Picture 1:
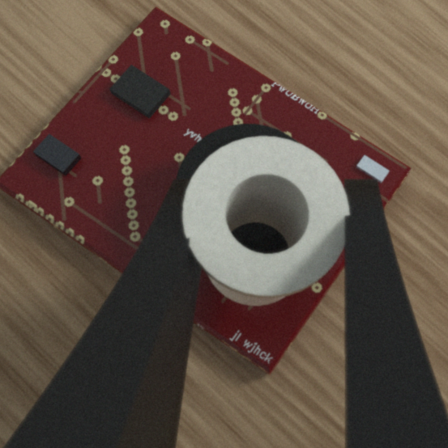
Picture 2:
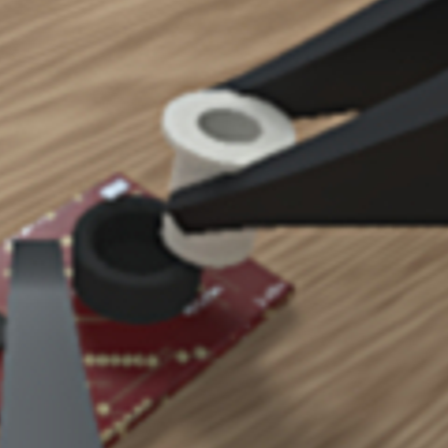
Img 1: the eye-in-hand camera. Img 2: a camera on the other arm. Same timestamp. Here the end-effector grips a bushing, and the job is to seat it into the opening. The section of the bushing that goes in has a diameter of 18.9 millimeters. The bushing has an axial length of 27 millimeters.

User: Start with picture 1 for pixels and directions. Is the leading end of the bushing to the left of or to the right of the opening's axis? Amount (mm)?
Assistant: right, 0.3 mm
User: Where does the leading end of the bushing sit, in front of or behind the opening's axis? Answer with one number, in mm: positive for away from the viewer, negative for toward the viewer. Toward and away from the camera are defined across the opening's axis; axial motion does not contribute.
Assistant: -14.2
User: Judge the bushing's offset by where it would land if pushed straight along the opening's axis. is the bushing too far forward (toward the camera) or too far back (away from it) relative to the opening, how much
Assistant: too far forward, 14.2 mm
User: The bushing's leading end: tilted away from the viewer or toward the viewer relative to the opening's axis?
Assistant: away
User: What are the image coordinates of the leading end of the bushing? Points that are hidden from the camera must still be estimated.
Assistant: x=255, y=255
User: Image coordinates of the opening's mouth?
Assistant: x=247, y=187
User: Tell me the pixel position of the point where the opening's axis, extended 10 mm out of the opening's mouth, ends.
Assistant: x=245, y=167
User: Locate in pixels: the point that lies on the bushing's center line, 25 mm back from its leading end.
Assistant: x=266, y=216
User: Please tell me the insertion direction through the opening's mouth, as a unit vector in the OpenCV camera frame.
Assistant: [-0.08, 0.34, 0.94]
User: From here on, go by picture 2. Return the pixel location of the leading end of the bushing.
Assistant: x=208, y=236
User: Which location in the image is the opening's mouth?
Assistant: x=139, y=237
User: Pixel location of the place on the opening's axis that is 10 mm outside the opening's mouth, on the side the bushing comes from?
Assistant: x=142, y=200
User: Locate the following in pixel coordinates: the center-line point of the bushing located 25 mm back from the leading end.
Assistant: x=228, y=133
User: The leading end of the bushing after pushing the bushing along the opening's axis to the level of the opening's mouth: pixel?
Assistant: x=208, y=241
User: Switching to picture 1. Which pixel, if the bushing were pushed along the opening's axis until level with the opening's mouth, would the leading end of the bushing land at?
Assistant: x=255, y=257
